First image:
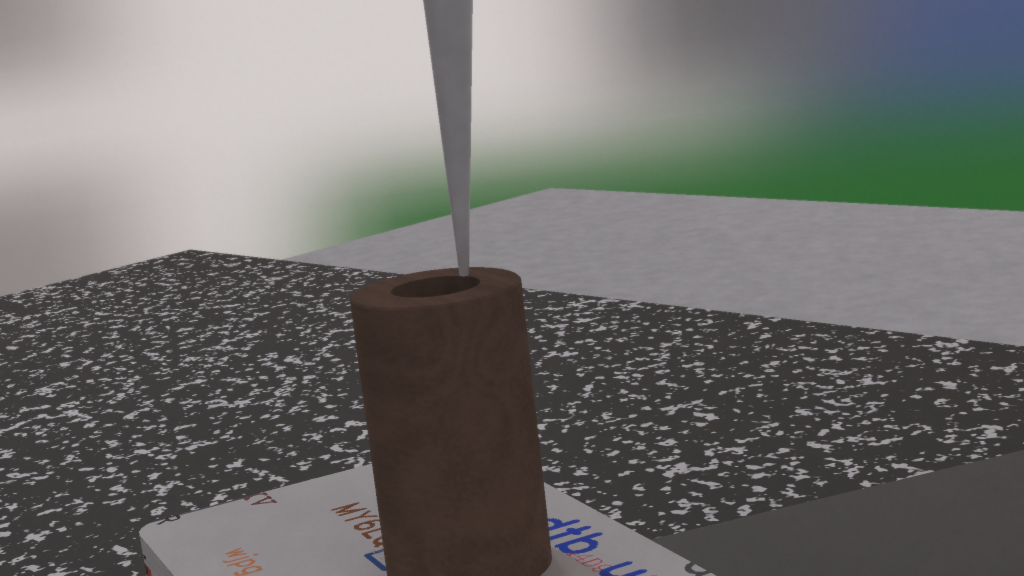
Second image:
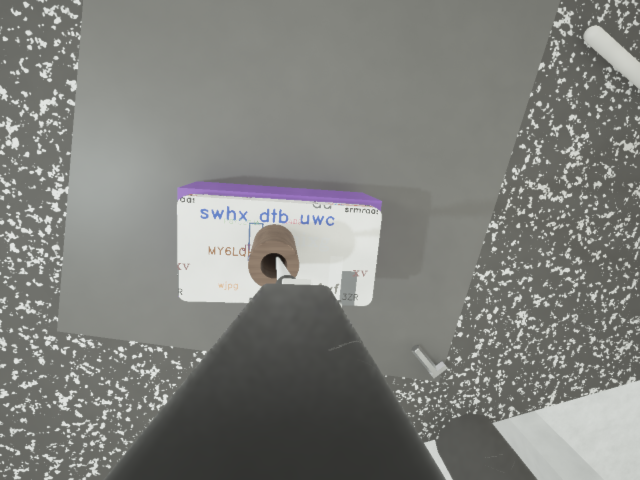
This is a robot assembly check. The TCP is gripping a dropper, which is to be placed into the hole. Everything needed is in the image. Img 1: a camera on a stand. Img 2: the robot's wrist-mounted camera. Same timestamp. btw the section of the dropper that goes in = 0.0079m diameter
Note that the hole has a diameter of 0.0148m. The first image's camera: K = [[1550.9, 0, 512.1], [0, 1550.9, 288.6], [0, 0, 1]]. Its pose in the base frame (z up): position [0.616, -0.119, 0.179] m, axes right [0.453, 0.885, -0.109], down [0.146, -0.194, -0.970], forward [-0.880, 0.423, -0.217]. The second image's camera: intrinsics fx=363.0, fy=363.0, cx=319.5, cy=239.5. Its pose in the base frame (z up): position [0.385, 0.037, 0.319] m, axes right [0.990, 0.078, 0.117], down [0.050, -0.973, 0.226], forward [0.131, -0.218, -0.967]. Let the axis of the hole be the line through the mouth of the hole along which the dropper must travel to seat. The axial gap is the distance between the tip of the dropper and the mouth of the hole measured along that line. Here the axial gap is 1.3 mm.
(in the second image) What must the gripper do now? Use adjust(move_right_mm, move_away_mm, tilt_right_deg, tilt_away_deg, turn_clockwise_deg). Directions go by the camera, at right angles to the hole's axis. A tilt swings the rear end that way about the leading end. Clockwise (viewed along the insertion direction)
adjust(-2.1, 4.4, -4, 1, 0)
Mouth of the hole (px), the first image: [435, 286]
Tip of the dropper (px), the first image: [464, 275]
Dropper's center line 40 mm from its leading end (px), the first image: [449, 28]
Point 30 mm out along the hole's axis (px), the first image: [412, 103]
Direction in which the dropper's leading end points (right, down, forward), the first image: [0.05, 0.96, 0.27]
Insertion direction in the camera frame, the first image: [0.11, 0.97, 0.22]
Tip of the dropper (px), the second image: [277, 258]
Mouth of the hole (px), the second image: [273, 265]
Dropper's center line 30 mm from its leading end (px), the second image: [283, 274]
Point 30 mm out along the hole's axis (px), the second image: [273, 284]
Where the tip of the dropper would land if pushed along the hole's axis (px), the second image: [277, 257]
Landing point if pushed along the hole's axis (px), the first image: [465, 282]
